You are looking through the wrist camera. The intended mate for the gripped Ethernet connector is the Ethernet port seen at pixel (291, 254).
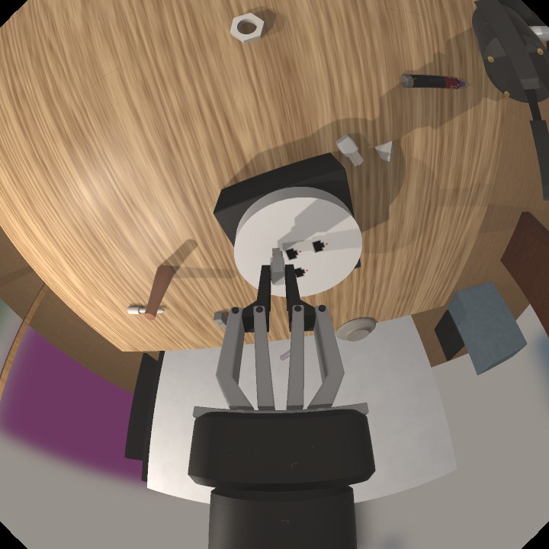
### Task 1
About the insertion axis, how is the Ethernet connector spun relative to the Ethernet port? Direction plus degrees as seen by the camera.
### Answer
CW 19°
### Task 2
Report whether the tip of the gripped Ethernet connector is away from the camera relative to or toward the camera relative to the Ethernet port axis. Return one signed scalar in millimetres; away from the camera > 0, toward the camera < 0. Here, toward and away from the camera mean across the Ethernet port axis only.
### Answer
-8
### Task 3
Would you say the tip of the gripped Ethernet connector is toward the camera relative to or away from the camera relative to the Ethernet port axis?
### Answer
toward
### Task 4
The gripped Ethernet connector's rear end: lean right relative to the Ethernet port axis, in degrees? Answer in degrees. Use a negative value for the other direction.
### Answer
1
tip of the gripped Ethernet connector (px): (276, 253)
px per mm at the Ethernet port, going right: 1.1
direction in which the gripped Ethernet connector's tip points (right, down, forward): [-0.05, -0.68, 0.73]
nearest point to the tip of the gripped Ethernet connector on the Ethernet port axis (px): (291, 258)
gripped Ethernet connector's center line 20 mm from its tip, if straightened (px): (277, 268)
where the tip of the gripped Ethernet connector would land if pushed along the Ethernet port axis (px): (275, 249)
